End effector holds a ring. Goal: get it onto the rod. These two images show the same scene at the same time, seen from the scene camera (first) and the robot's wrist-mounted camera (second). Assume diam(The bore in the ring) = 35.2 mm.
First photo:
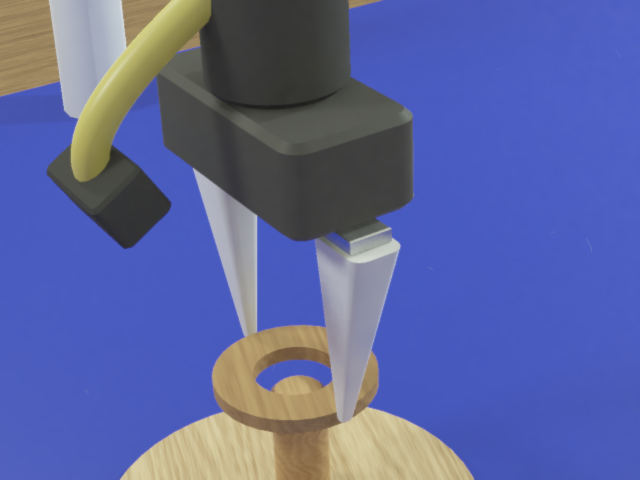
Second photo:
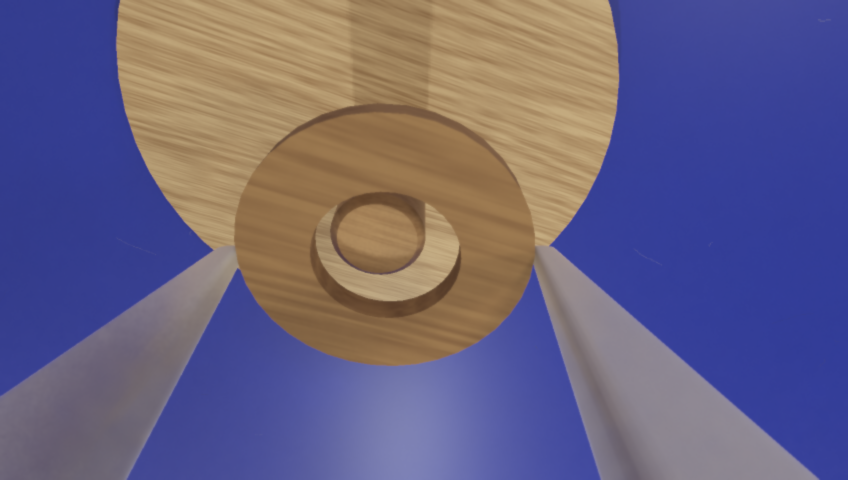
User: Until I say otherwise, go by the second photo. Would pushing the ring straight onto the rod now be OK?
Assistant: Yes. It's lined up and straight, so push it straight on.
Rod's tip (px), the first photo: [298, 389]
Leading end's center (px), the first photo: [296, 383]
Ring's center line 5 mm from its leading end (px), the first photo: [295, 373]
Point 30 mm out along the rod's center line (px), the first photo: [294, 328]
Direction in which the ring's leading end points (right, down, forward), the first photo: [0.04, 0.87, 0.49]
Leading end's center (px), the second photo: [387, 244]
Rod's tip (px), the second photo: [377, 240]
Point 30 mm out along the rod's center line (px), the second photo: [364, 322]
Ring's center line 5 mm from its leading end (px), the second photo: [386, 256]
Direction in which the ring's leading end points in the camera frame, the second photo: [0.00, -0.52, 0.85]
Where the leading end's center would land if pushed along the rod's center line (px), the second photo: [388, 242]
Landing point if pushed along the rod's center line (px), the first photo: [296, 385]
